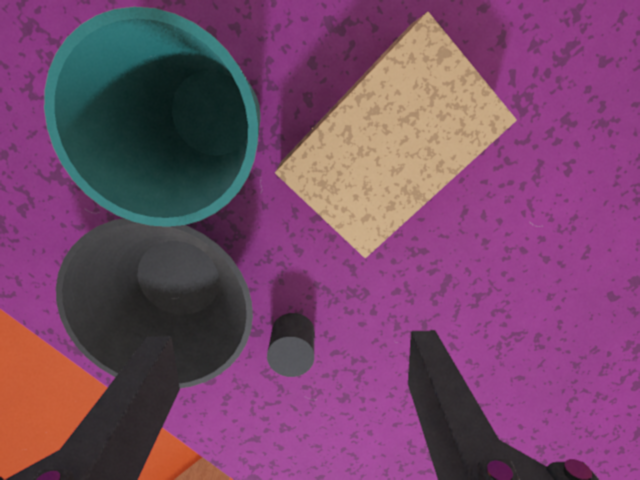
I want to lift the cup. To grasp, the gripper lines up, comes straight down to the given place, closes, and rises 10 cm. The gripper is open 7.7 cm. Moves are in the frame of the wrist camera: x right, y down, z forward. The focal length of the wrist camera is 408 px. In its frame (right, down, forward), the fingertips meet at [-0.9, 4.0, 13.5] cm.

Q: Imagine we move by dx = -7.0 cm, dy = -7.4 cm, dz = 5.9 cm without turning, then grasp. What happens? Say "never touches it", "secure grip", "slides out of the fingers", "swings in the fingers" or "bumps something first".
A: bumps something first
